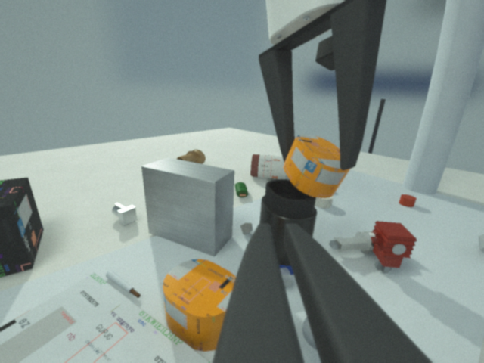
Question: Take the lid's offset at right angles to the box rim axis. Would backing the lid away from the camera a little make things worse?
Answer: Yes
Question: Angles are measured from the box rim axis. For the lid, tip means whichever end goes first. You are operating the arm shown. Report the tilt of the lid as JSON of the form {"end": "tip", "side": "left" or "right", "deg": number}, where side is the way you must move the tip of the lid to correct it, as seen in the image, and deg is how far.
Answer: {"end": "tip", "side": "right", "deg": 16.3}
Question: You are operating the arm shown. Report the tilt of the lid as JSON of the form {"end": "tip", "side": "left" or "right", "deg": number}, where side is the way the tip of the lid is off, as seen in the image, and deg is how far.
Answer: {"end": "tip", "side": "left", "deg": 16.3}
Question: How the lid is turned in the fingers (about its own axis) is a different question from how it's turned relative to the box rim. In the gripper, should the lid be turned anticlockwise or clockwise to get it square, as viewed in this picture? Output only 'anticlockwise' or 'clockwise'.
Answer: anticlockwise
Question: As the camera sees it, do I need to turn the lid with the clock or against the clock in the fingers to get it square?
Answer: against
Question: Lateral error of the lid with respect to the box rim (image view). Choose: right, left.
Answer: Right
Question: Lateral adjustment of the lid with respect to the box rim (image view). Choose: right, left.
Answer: Left
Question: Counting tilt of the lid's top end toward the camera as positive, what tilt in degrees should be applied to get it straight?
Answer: -11.0°
